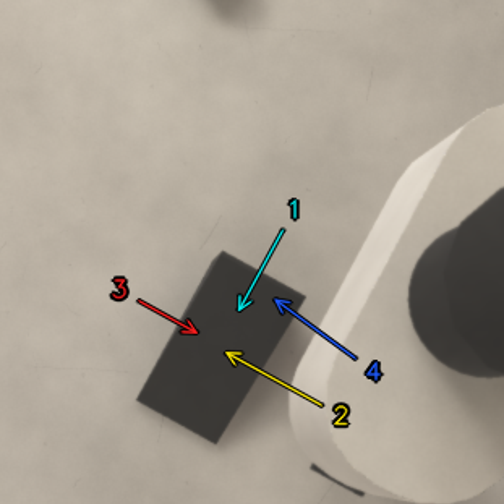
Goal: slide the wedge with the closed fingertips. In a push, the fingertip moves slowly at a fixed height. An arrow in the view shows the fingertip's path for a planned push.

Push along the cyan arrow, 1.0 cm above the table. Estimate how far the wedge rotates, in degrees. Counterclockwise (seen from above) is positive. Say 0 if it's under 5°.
0
